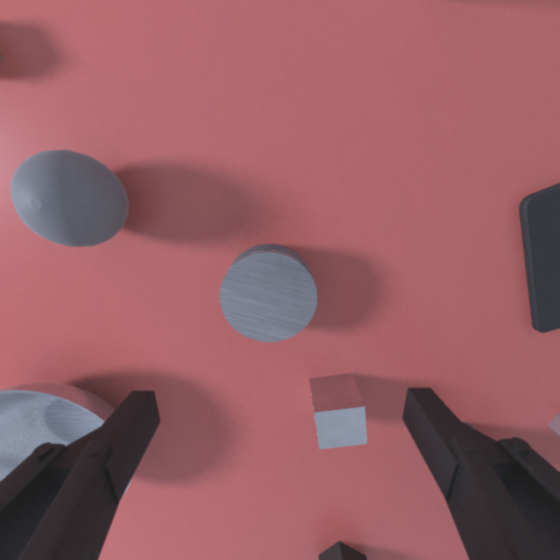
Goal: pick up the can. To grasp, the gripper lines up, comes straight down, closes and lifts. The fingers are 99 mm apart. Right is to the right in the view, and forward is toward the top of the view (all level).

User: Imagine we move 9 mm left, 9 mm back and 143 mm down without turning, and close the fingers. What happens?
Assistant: It's held firmly, and lifts cleanly.

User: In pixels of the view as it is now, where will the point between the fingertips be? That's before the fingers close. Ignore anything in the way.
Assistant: (269, 292)

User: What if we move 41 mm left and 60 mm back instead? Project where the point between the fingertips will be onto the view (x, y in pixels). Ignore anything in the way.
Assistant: (194, 505)

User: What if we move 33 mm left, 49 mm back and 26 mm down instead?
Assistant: (220, 438)

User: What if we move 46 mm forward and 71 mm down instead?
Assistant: (280, 251)

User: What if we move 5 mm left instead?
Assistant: (268, 405)
